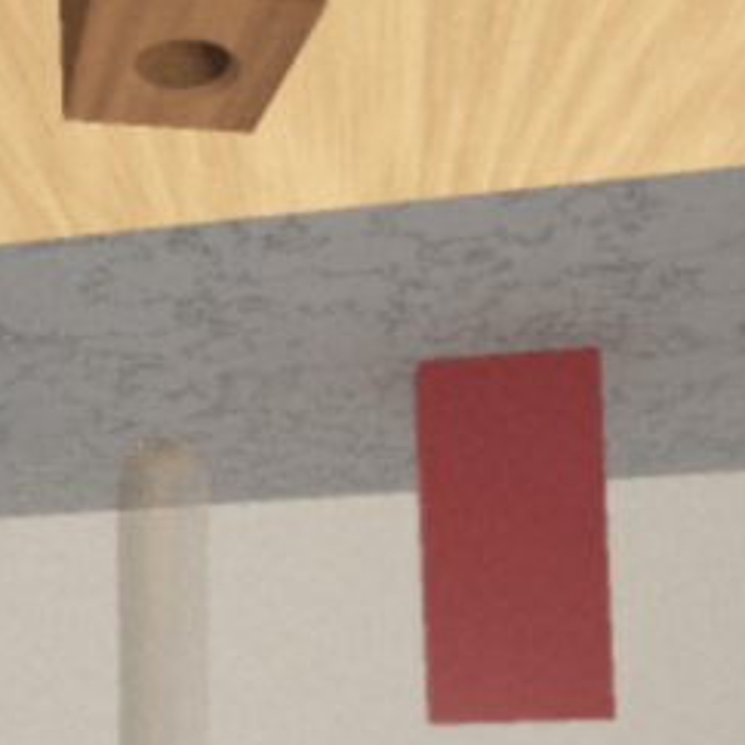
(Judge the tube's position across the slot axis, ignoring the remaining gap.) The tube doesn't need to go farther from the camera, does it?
No, it doesn't.
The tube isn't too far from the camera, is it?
Yes, it is.
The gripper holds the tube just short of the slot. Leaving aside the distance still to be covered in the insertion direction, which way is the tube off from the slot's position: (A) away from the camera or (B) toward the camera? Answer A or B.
A
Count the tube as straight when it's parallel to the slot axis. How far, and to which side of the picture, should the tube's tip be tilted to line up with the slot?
2° to the left
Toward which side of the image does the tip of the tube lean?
Right
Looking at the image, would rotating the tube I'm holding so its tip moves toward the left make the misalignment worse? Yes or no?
No
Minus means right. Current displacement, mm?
4 mm
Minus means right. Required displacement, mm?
-4 mm
